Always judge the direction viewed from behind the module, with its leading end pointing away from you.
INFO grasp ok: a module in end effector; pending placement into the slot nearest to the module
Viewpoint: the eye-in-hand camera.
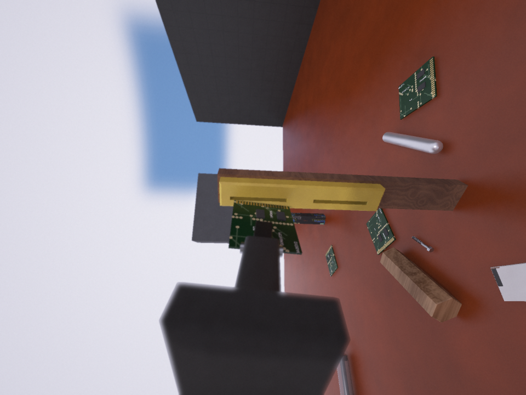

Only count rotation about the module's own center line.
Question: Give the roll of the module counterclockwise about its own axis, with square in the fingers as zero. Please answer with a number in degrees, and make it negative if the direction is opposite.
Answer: -5.3

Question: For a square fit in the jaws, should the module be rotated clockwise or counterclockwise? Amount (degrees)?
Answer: Counterclockwise, 5.3°
